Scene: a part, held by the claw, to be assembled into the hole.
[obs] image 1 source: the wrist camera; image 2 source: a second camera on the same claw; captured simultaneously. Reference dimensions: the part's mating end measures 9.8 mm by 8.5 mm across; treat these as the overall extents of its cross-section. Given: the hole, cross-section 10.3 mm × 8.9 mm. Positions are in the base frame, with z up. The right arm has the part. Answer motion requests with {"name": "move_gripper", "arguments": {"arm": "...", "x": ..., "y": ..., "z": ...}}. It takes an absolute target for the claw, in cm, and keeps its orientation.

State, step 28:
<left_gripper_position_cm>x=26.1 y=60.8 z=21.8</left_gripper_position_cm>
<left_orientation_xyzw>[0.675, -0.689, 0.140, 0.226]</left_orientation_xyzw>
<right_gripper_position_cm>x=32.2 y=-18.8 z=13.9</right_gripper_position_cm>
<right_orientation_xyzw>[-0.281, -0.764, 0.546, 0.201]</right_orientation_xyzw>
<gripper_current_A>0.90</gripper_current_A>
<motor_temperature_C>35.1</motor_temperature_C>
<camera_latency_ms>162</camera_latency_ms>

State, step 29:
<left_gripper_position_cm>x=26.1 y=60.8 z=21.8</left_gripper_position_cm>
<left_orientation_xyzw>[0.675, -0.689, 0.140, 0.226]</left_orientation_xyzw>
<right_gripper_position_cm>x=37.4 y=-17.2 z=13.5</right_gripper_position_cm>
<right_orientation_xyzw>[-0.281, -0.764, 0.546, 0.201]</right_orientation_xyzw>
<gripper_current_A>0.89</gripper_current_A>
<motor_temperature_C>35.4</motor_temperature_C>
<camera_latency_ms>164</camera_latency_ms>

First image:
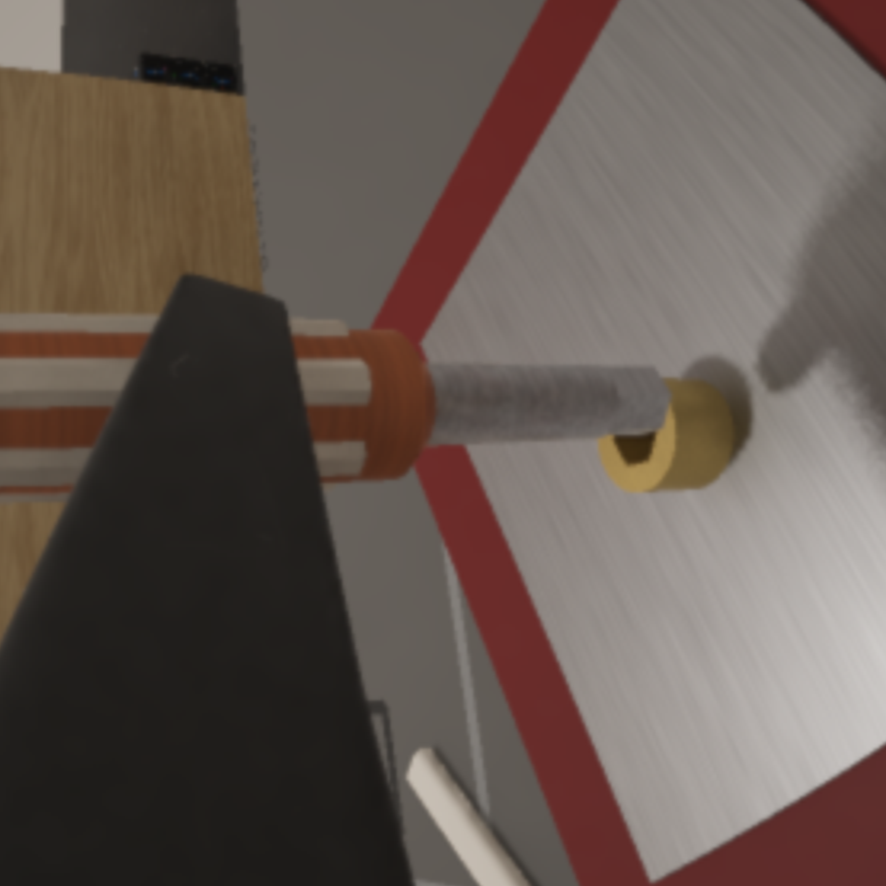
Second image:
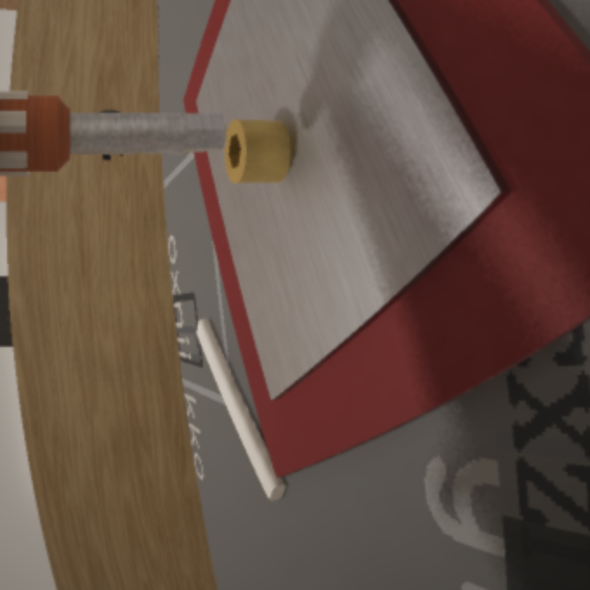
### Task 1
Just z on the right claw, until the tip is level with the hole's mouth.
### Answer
{"name": "move_gripper", "arguments": {"arm": "right", "x": 37.4, "y": -17.2, "z": 12.8}}
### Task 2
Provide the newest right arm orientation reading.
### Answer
[-0.281, -0.764, 0.546, 0.201]
